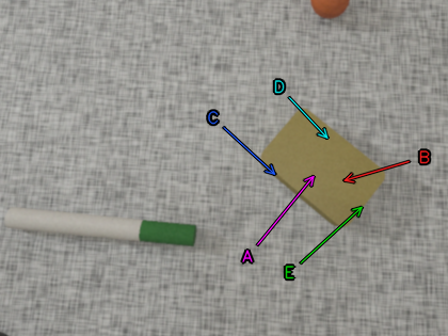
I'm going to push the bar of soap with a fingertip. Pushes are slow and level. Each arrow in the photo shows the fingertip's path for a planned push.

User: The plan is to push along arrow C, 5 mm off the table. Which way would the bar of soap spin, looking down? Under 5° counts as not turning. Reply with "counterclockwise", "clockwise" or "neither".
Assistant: counterclockwise
